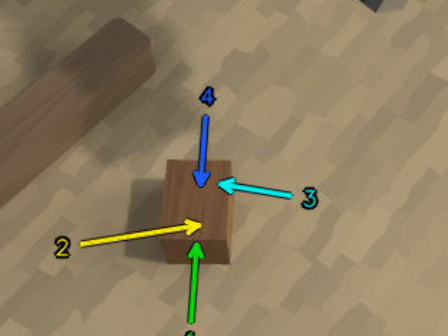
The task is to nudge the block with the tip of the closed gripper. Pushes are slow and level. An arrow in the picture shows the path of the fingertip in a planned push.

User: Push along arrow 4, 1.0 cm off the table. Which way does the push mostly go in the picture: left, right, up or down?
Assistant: down

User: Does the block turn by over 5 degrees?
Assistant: No
